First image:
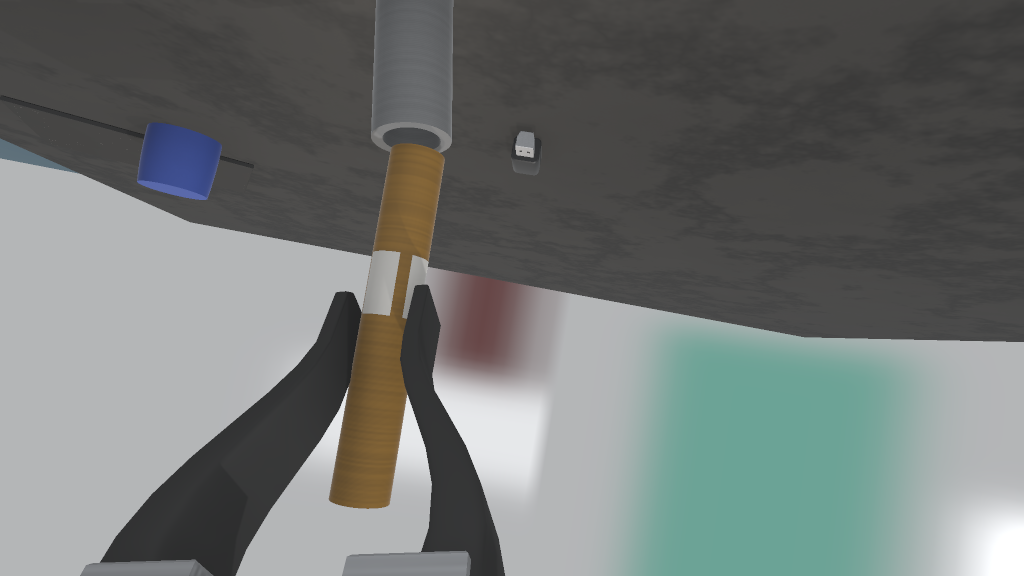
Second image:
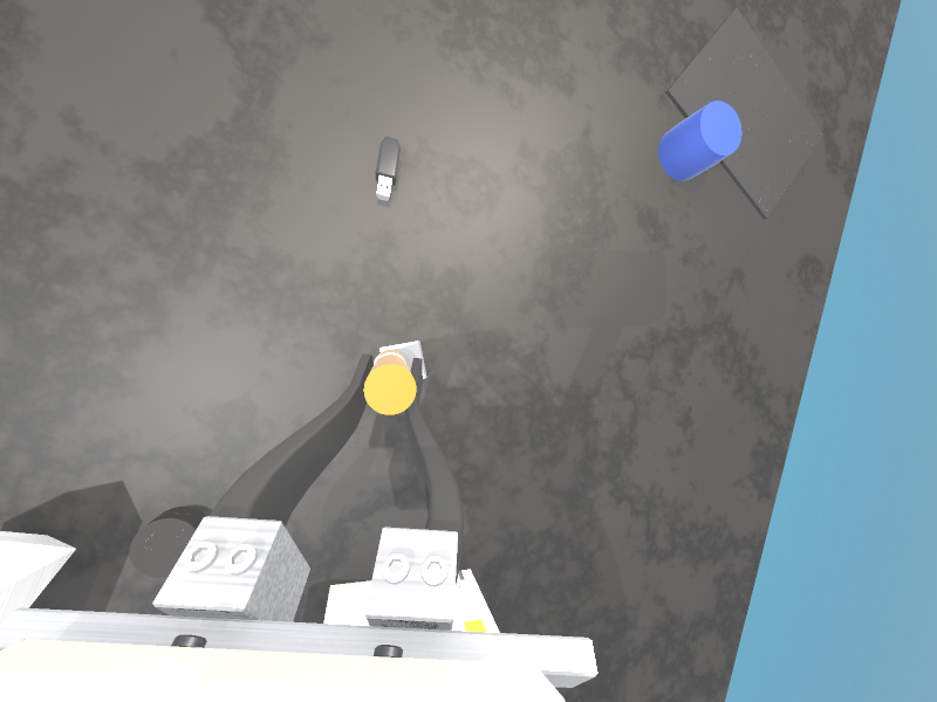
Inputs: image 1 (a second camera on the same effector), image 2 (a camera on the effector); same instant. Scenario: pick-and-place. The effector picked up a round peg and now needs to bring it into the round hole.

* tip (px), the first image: (417, 155)
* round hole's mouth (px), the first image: (411, 140)
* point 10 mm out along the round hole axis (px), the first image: (411, 178)
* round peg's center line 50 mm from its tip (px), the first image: (385, 349)
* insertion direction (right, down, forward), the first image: [-0.01, -0.99, 0.17]
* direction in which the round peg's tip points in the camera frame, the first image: [0.13, -0.98, 0.17]
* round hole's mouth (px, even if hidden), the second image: (392, 368)
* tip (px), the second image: (390, 363)
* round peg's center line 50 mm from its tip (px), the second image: (390, 374)
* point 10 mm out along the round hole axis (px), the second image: (389, 370)
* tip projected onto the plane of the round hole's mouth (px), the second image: (391, 362)
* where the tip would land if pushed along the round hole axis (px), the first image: (418, 145)
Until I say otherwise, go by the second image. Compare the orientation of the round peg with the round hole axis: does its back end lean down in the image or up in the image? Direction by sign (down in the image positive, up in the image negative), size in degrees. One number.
1
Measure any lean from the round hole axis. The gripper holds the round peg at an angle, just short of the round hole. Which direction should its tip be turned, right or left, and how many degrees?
Right, 8 degrees
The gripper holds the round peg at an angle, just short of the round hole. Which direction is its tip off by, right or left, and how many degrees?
Left, 8 degrees
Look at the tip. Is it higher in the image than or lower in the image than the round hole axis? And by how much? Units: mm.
higher, 3.1 mm
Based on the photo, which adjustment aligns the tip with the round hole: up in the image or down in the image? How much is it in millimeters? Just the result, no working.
down, 3.1 mm
